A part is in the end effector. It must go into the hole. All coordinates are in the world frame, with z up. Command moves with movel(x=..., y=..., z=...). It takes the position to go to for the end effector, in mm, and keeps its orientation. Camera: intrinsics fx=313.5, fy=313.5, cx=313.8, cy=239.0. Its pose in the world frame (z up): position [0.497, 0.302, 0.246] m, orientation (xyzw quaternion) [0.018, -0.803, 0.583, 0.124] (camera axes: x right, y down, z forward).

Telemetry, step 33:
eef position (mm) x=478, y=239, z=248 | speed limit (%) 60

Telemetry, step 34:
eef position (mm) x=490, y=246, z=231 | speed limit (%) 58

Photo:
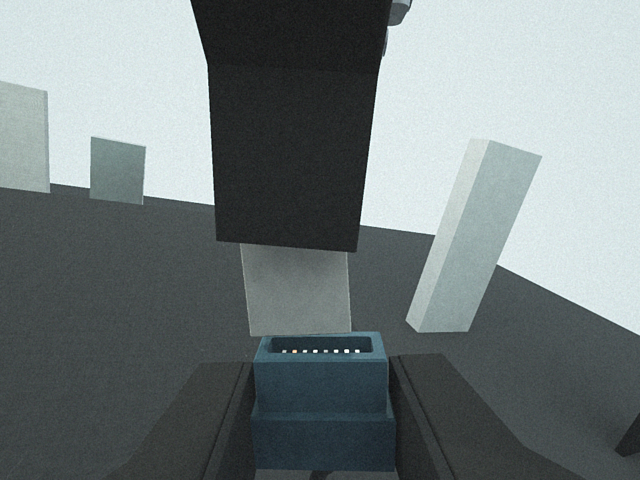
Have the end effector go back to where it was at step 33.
movel(x=478, y=239, z=248)
